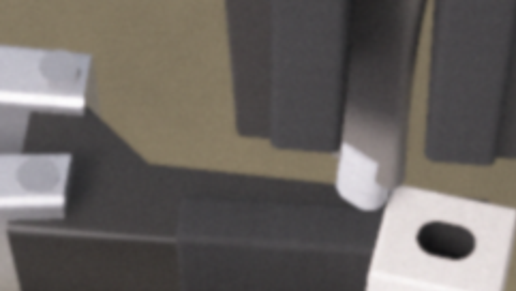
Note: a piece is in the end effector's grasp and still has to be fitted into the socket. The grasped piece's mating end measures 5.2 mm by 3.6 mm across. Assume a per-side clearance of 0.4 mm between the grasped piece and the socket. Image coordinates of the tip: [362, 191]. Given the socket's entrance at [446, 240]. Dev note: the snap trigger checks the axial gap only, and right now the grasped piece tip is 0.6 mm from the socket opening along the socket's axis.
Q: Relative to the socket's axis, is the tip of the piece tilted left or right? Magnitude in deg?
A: 2° left

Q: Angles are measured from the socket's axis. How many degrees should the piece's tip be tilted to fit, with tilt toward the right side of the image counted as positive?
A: 2°

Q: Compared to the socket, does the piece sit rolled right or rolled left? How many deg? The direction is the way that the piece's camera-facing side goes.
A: 23° left

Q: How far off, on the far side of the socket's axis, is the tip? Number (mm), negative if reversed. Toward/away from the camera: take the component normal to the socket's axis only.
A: 4.1

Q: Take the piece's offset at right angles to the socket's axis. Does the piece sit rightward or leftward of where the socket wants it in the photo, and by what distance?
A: Leftward, 8.8 mm

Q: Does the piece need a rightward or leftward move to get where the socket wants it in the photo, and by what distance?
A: Rightward, 8.8 mm

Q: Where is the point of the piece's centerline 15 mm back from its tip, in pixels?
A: [375, 97]

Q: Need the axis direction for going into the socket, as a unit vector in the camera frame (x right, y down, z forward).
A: [-0.05, 0.54, 0.84]

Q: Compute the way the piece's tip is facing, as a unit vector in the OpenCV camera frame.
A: [-0.08, 0.53, 0.84]

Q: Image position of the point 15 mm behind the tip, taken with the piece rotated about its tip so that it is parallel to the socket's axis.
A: [370, 95]

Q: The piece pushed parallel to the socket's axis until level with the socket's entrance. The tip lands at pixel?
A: [361, 194]
